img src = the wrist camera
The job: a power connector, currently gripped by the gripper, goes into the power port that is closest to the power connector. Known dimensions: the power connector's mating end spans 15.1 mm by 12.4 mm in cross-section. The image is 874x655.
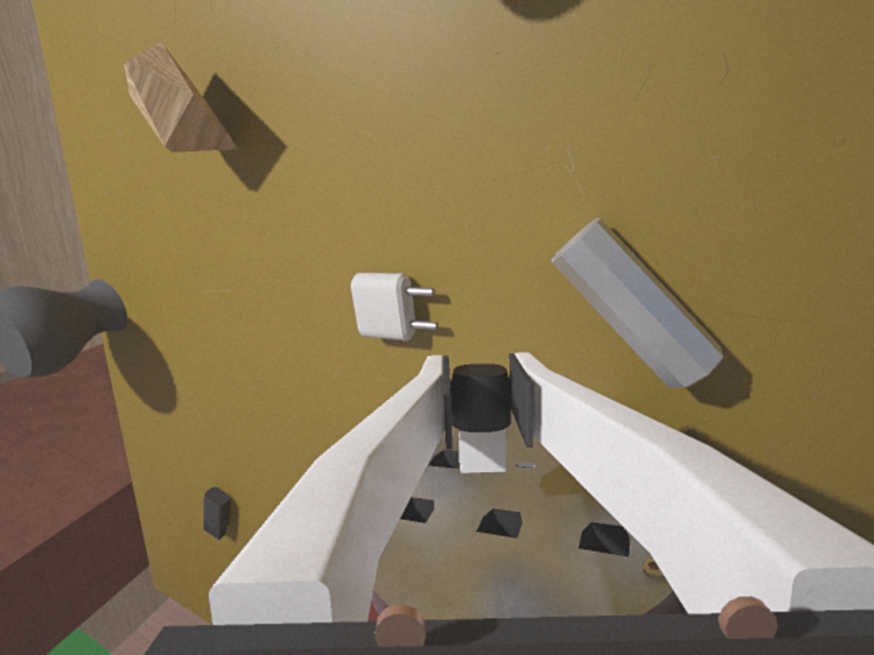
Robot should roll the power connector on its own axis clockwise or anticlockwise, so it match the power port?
clockwise

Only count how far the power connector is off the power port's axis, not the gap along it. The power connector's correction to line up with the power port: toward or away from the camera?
Away

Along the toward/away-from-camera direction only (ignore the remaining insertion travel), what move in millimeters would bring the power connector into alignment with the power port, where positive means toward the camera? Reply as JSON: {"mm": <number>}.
{"mm": -2}

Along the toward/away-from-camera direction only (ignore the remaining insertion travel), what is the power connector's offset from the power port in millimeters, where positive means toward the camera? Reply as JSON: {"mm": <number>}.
{"mm": 2}

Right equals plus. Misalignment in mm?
-3 mm

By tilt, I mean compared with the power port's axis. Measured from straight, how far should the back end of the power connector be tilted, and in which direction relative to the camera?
8°, toward the camera

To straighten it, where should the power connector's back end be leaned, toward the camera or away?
It should be leaned toward the camera.

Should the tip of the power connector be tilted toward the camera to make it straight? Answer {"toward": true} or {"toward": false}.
{"toward": false}

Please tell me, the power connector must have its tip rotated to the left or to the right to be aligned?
To the right.
